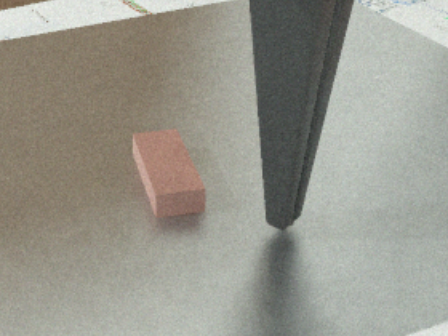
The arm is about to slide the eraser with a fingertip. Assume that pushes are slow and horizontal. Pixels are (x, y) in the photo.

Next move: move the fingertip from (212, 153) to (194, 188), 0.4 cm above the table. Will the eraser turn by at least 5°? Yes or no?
Yes
